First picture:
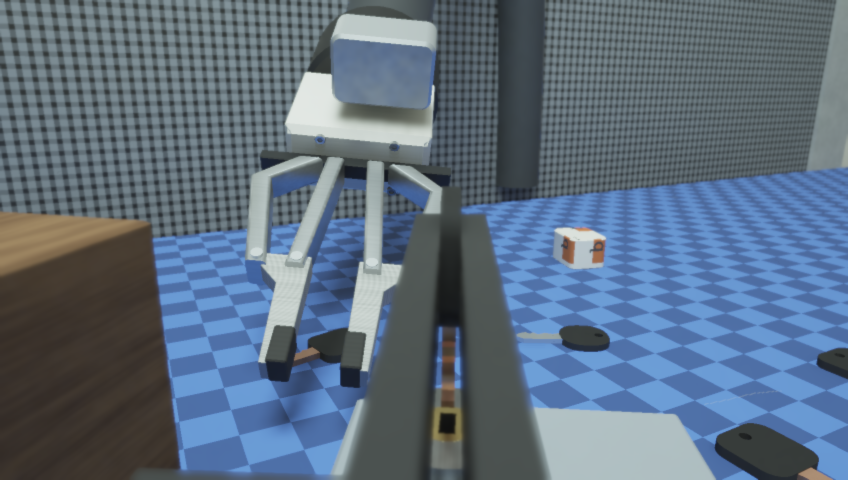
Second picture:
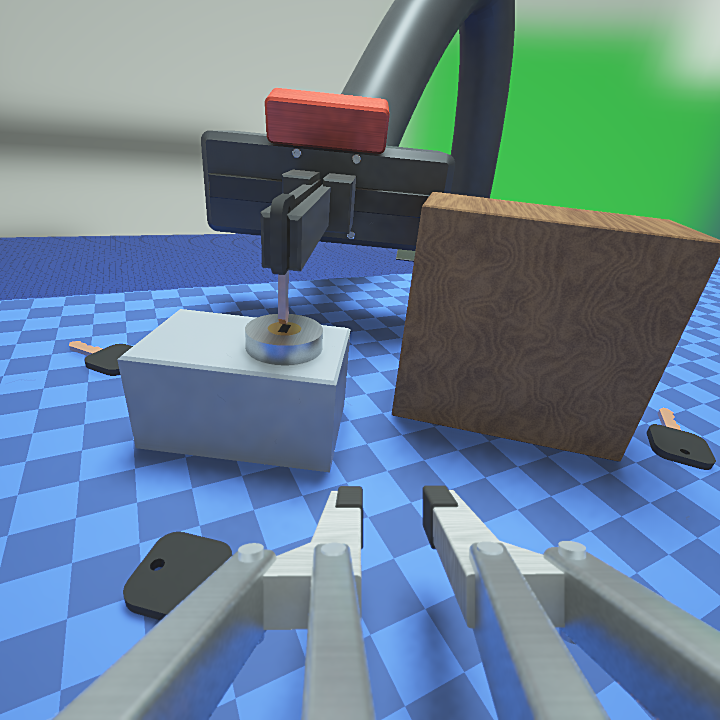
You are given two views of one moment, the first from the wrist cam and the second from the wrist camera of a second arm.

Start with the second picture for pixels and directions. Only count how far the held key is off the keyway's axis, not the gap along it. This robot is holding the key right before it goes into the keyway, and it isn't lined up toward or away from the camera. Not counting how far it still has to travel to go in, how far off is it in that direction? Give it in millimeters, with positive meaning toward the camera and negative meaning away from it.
+2 mm
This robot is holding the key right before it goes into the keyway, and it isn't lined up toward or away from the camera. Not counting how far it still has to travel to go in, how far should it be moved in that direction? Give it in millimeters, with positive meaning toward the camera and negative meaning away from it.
-2 mm
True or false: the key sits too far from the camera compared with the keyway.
False
